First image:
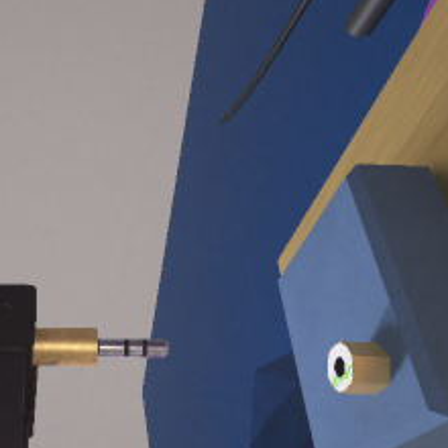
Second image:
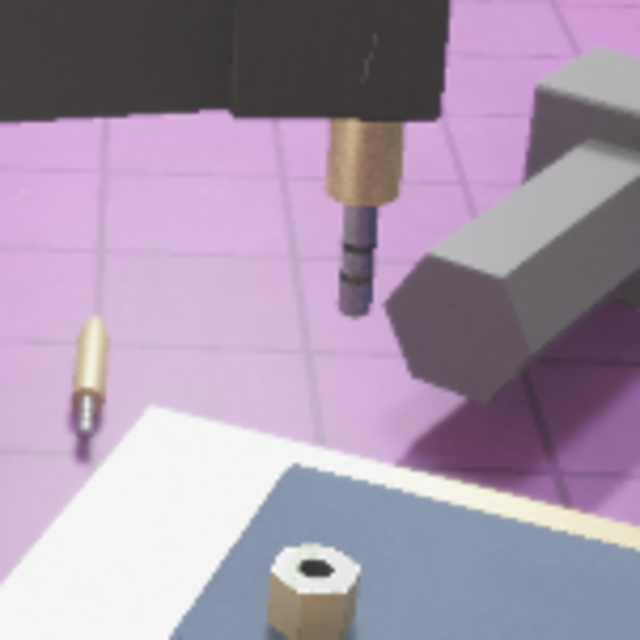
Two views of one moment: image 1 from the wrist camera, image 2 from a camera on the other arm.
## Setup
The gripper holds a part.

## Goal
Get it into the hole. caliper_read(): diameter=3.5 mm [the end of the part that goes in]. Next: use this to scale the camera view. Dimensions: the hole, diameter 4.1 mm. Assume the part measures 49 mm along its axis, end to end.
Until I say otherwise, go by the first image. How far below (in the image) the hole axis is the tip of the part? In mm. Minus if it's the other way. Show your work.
Tip at x=167, y=348, hole at x=339, y=367
Gap along the axis ≈ 34.0 mm
Pushed straight in, it lands at x=341, y=355
Its miss has a component of 11.4 px toward the top of the picture
Scale that way ≈ 5.11 px/mm
Offset = 11.4 / 5.11 = 2.2 mm
=> -2.2
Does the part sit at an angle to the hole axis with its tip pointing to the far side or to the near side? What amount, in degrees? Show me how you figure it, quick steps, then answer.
If it were straight, the part would be seen about 79° from end-on
It's seen about 78° from end-on
Its back end leans 79 - 78 = 1° to the near side, so its tip points to the far side
=> 1° to the far side
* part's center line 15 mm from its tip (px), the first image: x=91, y=347
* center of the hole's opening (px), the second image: x=315, y=569
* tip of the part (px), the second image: x=354, y=313
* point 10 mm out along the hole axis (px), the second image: x=322, y=495
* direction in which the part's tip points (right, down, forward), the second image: [0.02, 0.88, 0.47]
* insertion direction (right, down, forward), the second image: [-0.01, 0.88, 0.48]
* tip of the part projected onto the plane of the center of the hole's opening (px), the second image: x=326, y=580
